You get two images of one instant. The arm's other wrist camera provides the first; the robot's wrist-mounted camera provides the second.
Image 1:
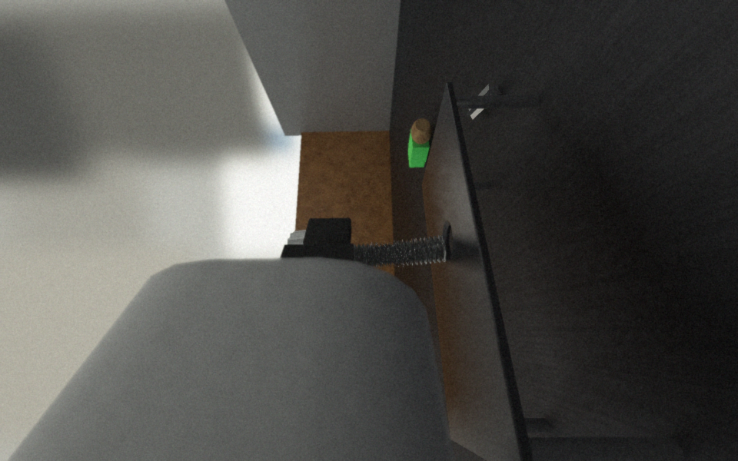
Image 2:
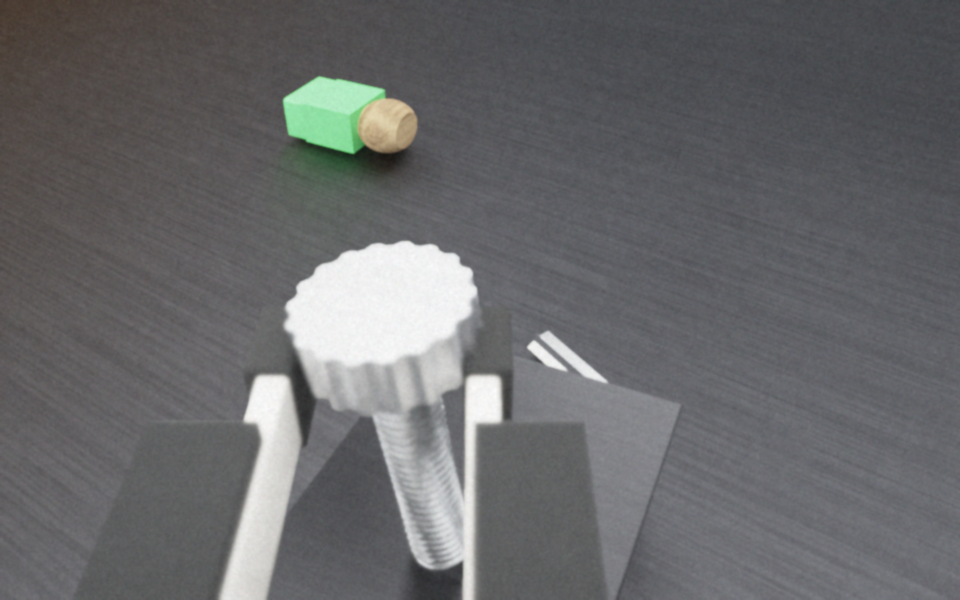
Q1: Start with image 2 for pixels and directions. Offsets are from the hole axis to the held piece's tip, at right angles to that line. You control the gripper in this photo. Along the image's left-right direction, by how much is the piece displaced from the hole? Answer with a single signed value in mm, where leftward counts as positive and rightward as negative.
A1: +4.4 mm
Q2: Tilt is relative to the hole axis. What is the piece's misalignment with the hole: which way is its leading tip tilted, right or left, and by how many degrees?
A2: Right, 7 degrees
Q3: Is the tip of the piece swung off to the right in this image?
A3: Yes.
